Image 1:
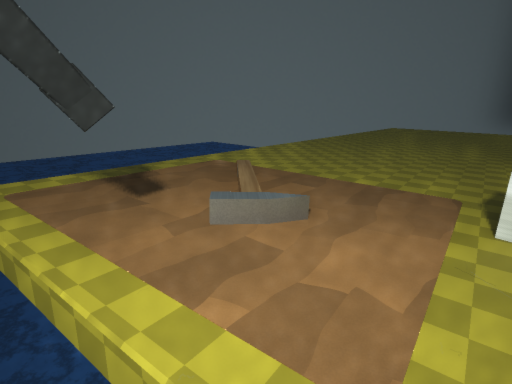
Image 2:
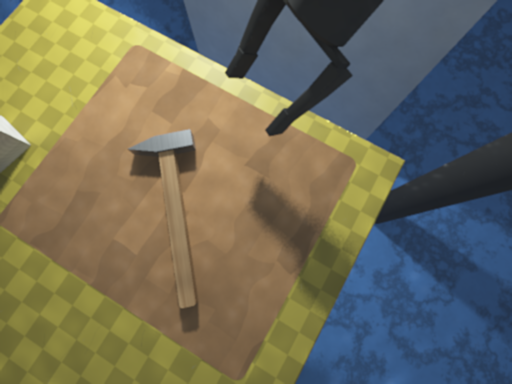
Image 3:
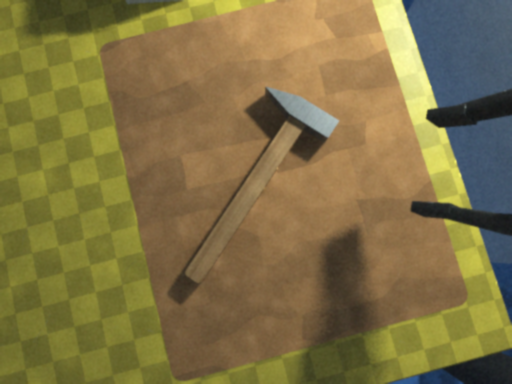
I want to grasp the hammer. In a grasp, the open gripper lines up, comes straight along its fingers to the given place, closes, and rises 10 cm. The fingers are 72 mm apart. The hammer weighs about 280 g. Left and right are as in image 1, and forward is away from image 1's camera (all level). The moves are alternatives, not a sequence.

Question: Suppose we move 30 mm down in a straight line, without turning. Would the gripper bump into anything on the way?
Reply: No.

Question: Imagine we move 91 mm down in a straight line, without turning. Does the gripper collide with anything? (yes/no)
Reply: yes

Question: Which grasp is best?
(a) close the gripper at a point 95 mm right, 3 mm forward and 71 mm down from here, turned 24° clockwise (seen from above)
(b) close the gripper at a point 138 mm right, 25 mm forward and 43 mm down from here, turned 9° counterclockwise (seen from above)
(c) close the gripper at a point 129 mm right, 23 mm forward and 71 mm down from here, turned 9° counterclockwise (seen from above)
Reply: (a)
